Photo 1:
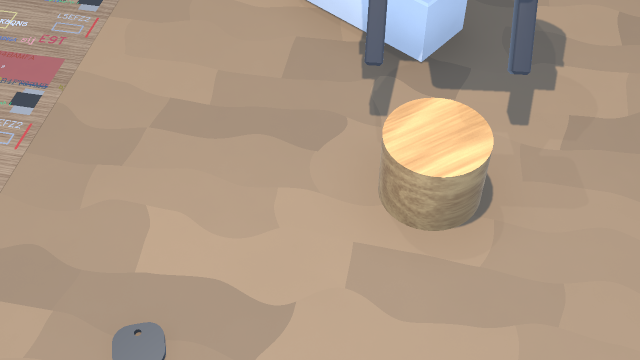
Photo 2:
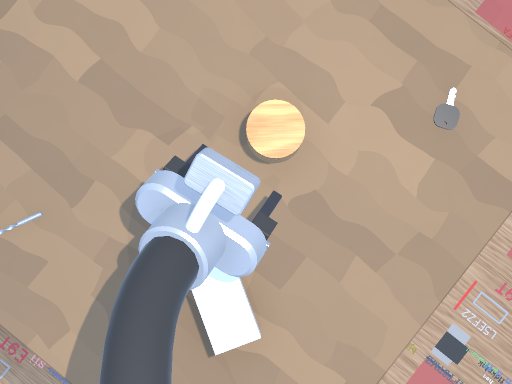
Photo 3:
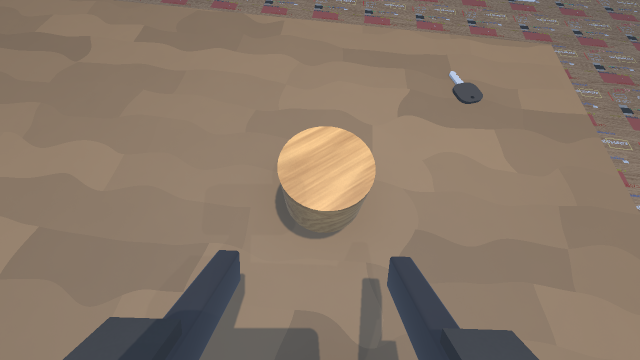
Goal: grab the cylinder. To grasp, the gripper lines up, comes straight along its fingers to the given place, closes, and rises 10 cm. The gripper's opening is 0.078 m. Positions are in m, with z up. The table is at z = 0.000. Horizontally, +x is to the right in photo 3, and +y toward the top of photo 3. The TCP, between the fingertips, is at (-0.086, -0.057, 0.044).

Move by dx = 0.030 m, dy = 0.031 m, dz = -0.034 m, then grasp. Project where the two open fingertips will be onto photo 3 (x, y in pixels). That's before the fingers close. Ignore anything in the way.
(302, 226) and (409, 230)

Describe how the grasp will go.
A finger hits the cylinder on the way in.

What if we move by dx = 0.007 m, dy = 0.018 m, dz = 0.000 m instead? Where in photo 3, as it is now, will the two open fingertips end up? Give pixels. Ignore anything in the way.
(259, 230) and (396, 235)
